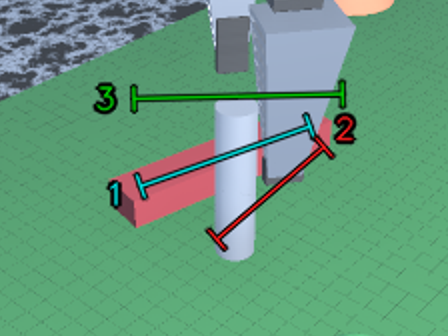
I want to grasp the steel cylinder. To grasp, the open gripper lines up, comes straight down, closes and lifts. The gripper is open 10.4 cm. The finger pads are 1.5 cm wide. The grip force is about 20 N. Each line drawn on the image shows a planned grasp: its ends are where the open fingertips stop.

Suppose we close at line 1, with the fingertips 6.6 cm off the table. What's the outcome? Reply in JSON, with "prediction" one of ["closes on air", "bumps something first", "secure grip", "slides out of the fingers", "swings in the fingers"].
{"prediction": "secure grip"}
